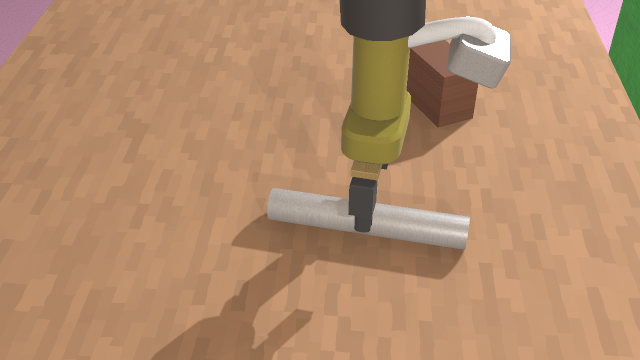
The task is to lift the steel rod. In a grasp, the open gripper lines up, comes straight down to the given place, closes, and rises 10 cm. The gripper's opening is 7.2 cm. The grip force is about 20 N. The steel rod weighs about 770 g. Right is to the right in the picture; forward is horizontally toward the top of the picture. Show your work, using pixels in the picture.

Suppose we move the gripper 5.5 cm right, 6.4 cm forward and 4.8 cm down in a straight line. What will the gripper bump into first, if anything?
Path of the gripper's tip: (372, 194) to (425, 191)
Height above the table: 4.1 cm to -0.7 cm
After 3.7 cm, a finger hits the steel rod at (380, 219).
Answer: The steel rod
